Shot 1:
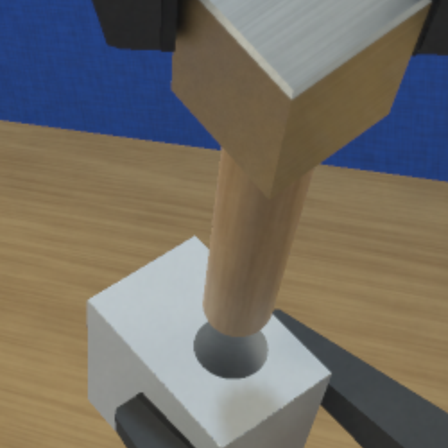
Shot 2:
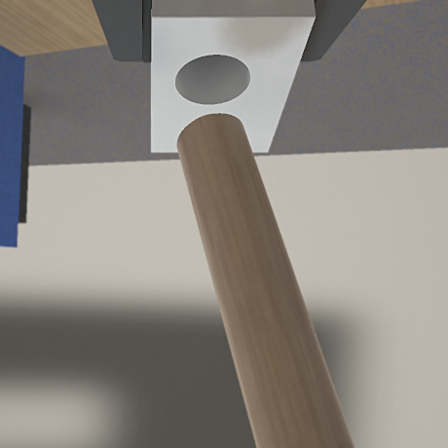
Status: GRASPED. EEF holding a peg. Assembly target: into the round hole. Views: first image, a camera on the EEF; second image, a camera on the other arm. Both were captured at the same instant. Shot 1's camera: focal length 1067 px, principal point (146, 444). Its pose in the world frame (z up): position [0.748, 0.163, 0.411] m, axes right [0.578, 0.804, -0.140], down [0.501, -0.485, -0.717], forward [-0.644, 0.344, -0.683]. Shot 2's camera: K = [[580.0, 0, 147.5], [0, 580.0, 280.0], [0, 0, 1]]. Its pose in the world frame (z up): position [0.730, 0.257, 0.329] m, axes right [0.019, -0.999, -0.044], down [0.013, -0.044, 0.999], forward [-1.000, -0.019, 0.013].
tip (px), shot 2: (208, 131)
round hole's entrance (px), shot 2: (212, 81)
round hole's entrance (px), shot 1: (230, 347)
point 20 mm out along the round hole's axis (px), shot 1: (246, 275)
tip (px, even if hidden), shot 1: (237, 307)
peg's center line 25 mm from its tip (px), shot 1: (251, 239)
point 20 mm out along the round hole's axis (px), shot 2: (217, 183)
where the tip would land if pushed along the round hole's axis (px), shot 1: (230, 339)
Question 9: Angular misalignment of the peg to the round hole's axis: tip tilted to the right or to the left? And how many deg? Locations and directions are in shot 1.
0°
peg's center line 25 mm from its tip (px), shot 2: (246, 256)
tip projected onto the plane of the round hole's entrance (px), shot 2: (206, 85)
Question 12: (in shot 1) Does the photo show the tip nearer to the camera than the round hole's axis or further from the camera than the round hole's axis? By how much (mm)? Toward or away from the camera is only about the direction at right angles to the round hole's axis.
further, 1.5 mm
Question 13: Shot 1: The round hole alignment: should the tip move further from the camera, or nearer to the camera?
nearer
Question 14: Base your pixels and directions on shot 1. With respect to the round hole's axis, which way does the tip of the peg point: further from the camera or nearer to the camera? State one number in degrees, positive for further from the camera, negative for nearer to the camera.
13
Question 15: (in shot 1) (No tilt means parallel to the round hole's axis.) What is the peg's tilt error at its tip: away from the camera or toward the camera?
The tip is off by 13° away from the camera.
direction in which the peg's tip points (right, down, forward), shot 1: [0.00, 0.26, 0.96]
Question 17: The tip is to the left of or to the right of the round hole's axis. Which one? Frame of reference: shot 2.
left
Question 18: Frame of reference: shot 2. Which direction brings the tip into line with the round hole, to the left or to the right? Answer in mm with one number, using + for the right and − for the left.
1.1
